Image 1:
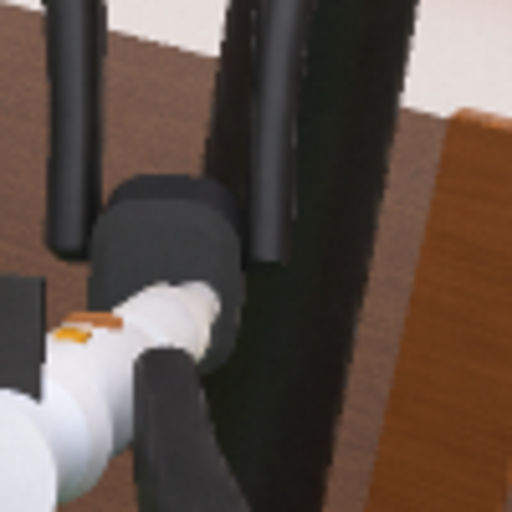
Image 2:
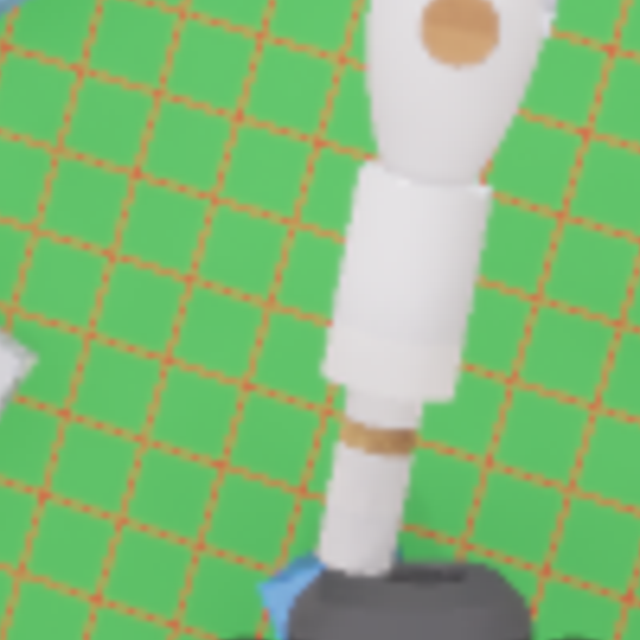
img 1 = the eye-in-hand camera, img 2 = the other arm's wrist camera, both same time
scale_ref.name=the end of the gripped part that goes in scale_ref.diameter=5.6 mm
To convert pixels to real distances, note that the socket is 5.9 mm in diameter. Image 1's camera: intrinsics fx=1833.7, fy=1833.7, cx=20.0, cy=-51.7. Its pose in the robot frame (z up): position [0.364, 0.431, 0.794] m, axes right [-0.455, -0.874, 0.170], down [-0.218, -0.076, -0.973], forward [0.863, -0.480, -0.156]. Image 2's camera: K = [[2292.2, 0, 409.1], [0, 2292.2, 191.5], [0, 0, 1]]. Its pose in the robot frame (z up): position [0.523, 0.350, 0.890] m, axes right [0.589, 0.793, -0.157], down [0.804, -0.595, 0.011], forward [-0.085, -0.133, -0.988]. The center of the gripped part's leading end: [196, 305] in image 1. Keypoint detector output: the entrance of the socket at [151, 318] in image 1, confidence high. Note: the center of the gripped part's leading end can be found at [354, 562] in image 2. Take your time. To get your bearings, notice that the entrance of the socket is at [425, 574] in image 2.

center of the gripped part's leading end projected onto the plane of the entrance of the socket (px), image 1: [197, 301]
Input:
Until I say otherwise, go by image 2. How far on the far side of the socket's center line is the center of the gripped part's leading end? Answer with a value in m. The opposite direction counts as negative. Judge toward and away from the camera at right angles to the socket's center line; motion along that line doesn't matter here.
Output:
-0.002
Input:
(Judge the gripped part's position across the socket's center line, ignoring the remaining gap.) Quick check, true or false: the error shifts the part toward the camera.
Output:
True
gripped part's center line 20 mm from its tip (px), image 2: [403, 300]
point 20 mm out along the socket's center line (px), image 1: [135, 373]
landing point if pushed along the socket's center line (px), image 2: [354, 581]
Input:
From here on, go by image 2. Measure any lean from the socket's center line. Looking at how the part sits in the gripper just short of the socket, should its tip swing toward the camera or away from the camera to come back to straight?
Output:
Its tip should swing 5° toward the camera.
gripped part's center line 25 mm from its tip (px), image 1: [137, 351]
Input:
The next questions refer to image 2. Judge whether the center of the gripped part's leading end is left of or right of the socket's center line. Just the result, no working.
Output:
left
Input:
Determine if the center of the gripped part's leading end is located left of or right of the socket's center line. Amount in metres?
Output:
0.005 m left
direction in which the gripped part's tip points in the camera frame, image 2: [-0.18, 0.97, 0.13]
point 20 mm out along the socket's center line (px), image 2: [425, 309]
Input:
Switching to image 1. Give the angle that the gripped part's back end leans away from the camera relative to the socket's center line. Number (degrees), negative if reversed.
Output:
-2
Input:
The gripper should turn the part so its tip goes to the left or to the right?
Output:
So the tip goes to the left.
